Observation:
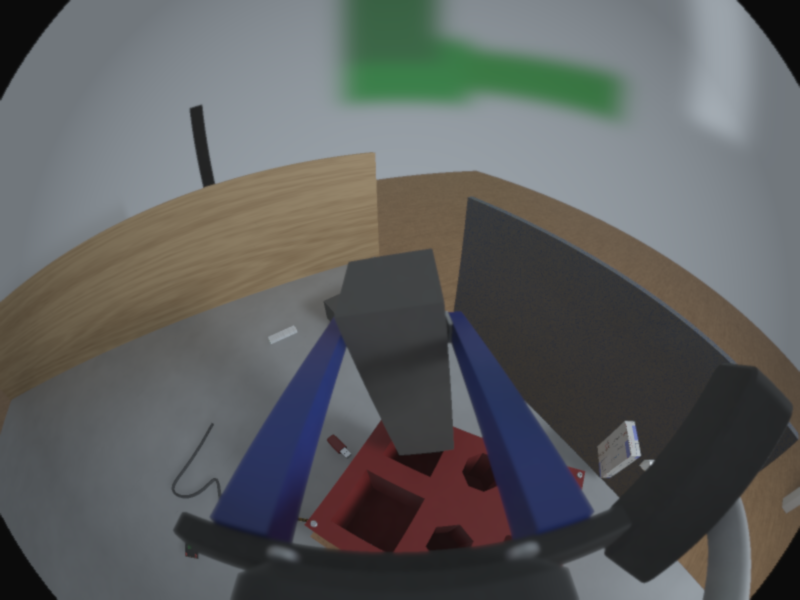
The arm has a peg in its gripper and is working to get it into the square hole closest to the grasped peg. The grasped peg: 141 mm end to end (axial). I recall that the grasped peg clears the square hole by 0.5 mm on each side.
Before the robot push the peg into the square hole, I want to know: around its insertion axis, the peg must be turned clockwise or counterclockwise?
Clockwise
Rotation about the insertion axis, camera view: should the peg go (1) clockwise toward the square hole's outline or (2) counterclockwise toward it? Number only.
1
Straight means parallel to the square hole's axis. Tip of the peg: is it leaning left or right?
Right.
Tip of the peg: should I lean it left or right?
Left.
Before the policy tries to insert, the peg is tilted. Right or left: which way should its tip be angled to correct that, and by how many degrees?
Left, 9 degrees
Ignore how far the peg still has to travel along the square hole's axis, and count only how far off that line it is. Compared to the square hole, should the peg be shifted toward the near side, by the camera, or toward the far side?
Toward the near side, 8.9 mm.
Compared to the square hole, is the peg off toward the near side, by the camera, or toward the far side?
Toward the far side, 8.9 mm.
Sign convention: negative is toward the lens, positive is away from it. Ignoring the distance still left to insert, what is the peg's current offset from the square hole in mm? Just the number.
8.9
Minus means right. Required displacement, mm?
3.6 mm
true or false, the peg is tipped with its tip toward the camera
false
